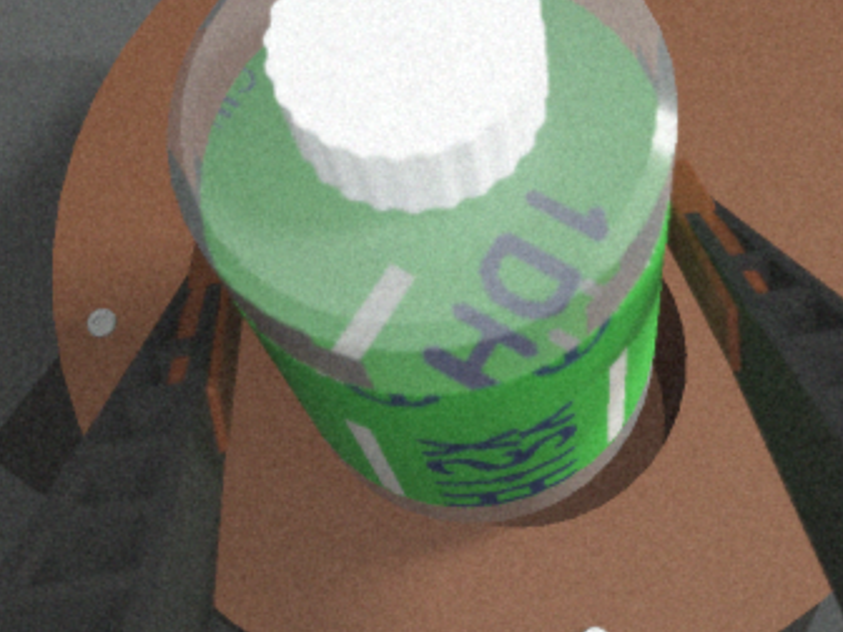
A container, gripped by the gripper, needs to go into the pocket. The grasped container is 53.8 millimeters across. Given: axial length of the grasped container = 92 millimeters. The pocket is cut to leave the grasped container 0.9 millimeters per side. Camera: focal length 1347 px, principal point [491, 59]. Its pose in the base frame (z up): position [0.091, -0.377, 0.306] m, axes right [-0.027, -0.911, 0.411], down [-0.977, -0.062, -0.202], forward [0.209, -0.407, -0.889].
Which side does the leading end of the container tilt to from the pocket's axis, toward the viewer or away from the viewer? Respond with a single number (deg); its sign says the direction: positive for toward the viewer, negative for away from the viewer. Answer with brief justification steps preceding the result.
Leading end at [477, 346]
50 mm back along its center line: [446, 213]
If it were straight, that would be at [467, 220]
The difference has a component of 8.3 px away from the viewer
At about 7.56 px/mm, that's 8.3 / 7.56 = 1.1 mm
Its back end leans asin(1.1 / 50) = 1° that way, so its leading end points toward the viewer
Answer: 1
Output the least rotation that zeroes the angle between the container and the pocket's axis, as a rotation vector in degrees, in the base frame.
[3, -1, 0]
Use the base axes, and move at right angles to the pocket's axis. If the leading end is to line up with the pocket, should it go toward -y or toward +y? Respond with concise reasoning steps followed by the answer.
Move to the right ≈ 6.0 mm, along [0.02, -0.91, 0.41]
Move away from the viewer ≈ 2.4 mm, along [0.95, -0.11, -0.28]
y: 6.0 × -0.91 + 2.4 × -0.11 = -5.7 mm
Answer: -y
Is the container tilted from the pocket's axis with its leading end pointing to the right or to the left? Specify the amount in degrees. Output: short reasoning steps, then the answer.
Leading end at [477, 346]
50 mm back along its center line: [446, 213]
If it were straight, that would be at [467, 220]
The difference has a component of 21.0 px to the left
At about 8.16 px/mm, that's 21.0 / 8.16 = 2.6 mm
Its back end leans asin(2.6 / 50) = 3° that way, so its leading end points to the right
Answer: Right, 3°
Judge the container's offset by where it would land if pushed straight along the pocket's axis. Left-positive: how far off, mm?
6.0 mm
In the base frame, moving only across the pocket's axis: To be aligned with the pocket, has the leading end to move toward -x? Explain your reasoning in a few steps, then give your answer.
Move to the right ≈ 6.0 mm, along [0.02, -0.91, 0.41]
Move away from the viewer ≈ 2.4 mm, along [0.95, -0.11, -0.28]
x: 6.0 × 0.02 + 2.4 × 0.95 = 2.4 mm
Answer: No
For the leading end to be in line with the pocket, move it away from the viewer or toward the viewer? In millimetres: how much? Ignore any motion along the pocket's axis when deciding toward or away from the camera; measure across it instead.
Away, 2.4 mm
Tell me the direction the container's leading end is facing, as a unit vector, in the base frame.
[-0.32, -0.44, -0.84]
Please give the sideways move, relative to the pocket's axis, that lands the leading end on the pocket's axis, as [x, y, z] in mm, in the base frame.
[2.4, -5.7, 1.8]
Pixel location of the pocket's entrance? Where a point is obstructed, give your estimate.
[515, 350]
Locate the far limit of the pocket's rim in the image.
[507, 194]
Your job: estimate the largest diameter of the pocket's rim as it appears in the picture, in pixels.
340 px
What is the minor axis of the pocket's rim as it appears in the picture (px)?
331 px
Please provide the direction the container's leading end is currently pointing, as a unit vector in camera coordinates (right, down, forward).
[0.07, 0.51, 0.86]
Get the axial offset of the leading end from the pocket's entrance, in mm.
10.9 mm
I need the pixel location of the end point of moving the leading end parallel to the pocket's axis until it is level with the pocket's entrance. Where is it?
[479, 366]
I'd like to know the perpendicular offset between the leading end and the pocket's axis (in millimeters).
6.4 mm
